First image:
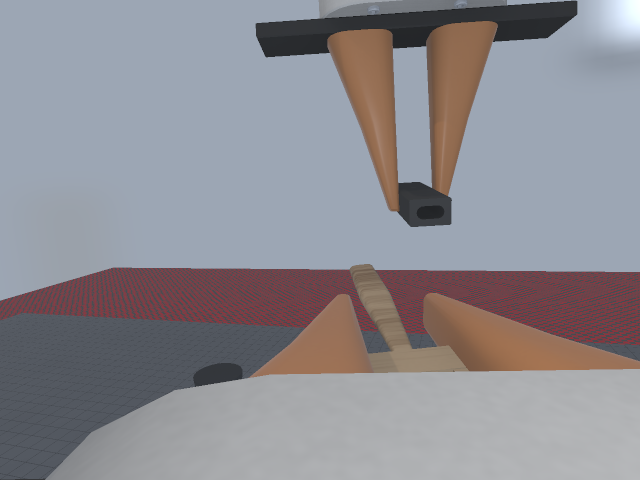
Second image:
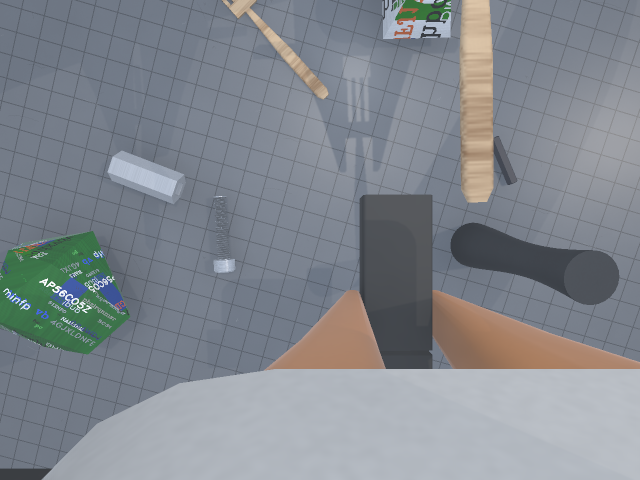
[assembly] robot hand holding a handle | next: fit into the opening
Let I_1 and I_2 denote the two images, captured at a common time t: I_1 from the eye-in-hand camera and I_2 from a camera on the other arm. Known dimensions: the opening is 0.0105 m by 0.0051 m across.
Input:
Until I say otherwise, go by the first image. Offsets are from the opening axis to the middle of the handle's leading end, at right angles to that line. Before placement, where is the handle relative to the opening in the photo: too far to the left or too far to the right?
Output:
It's too far to the left.
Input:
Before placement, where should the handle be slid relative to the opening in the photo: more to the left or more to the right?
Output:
It should be slid more to the right.
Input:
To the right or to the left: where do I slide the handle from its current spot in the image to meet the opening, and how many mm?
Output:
To the right, 26.3 mm
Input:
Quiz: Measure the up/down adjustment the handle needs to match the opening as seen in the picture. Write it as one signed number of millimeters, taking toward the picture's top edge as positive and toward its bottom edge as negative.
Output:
+22.0 mm
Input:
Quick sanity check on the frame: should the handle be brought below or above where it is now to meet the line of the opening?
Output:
Above
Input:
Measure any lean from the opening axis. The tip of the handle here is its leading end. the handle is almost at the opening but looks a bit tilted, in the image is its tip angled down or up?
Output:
its tip is angled down.
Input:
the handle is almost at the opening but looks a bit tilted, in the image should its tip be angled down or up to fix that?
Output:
its tip should be angled up.
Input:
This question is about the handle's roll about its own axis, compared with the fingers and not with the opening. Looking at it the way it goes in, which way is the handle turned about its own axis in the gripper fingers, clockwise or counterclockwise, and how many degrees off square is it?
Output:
5° counterclockwise
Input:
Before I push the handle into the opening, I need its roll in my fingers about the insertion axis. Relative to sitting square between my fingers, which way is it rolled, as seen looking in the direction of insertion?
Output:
Counterclockwise
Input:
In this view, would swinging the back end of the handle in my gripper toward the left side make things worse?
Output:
No
